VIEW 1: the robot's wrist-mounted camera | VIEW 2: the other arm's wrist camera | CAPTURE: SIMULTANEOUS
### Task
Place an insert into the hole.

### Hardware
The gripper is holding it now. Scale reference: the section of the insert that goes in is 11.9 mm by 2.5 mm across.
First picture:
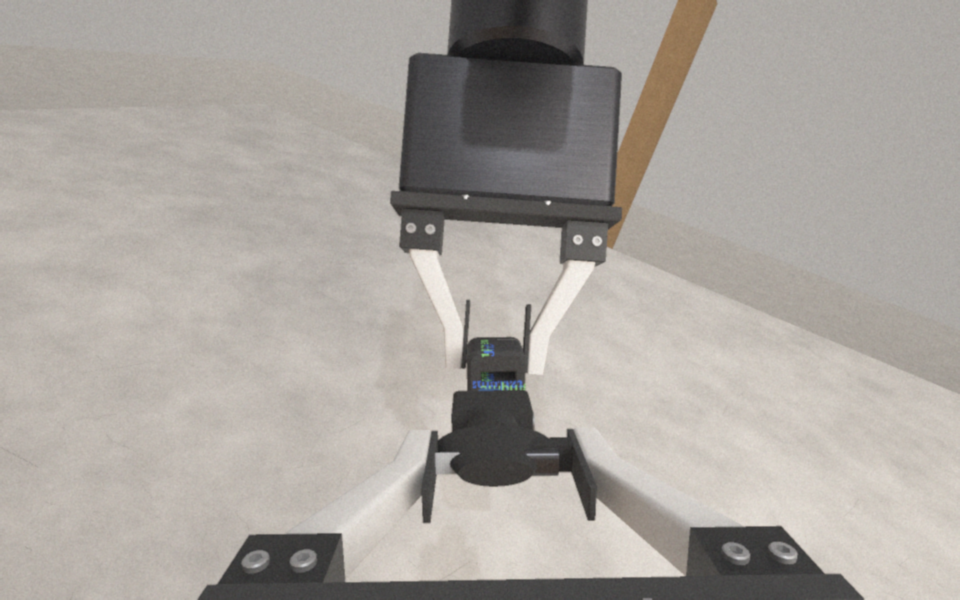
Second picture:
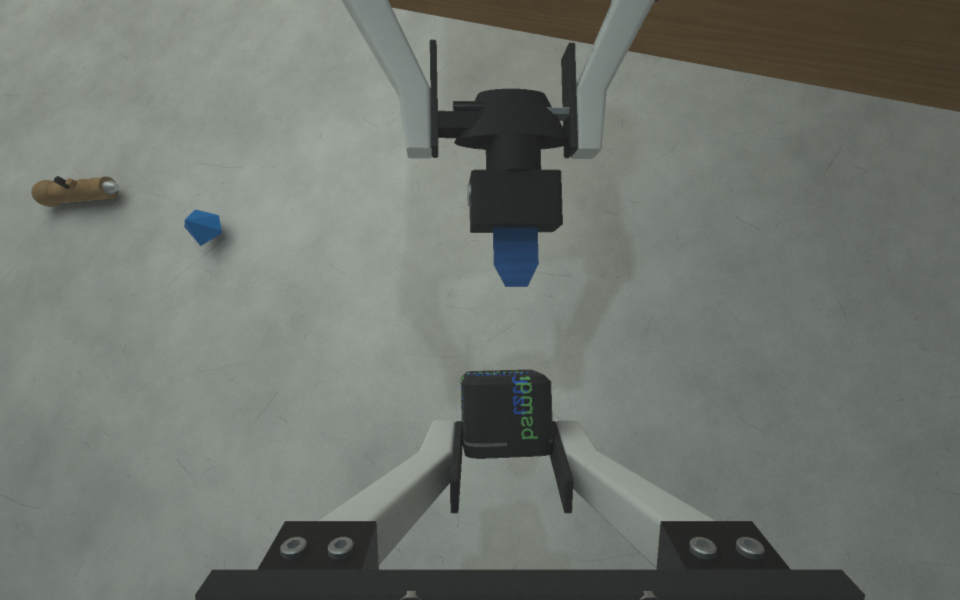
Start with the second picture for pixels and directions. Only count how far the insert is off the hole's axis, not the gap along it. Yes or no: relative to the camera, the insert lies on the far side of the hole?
No
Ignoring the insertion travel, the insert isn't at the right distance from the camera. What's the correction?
Move it farther from the camera.
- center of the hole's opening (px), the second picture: (501, 374)
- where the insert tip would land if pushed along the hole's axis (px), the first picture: (487, 366)
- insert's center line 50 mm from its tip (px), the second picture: (511, 105)
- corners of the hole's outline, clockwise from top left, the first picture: (480, 372), (515, 371), (515, 382), (480, 382)
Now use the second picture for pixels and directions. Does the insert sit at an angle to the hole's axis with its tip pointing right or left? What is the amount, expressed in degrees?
0°
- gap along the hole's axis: 24 mm
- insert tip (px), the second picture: (516, 286)
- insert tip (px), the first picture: (489, 390)
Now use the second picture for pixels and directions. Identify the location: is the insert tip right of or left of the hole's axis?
right
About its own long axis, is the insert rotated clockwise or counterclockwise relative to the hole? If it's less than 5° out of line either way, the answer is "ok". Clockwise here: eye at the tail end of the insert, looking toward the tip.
ok
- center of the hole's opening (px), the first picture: (498, 377)
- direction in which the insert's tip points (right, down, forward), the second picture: [0.02, 1.00, -0.05]
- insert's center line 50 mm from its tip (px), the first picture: (495, 466)
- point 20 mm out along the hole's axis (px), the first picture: (500, 397)
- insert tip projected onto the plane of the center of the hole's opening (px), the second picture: (519, 375)
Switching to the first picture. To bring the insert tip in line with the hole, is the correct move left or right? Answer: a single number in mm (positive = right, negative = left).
4
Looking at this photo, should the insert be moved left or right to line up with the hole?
It should be moved right.
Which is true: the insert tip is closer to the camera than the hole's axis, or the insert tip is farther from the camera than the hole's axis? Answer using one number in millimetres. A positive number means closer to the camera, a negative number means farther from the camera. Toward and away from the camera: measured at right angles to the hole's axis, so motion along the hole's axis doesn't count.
5
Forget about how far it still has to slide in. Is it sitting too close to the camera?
Yes
